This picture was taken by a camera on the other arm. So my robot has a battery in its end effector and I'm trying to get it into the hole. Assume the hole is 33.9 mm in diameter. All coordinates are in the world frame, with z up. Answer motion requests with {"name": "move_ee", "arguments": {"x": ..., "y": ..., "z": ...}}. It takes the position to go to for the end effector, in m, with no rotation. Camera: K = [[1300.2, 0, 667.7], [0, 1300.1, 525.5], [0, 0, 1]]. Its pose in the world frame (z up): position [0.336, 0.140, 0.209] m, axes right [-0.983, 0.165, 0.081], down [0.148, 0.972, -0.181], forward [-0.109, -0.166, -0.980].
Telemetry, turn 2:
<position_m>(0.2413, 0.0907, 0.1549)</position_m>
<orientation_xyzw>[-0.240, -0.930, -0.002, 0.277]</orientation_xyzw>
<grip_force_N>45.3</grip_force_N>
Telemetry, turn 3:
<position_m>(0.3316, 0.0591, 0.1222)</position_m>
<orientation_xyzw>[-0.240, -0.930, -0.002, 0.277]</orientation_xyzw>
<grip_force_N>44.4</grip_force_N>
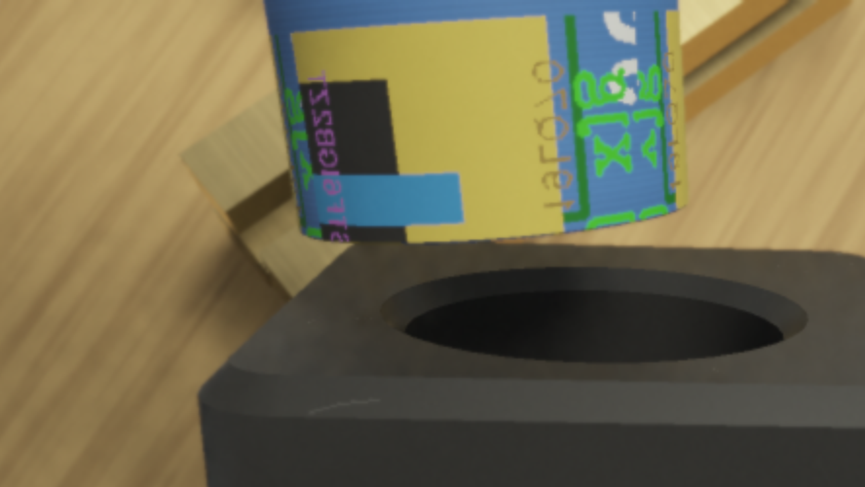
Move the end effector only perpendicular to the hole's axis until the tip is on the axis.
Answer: {"name": "move_ee", "arguments": {"x": 0.3230, "y": 0.0596, "z": 0.1210}}
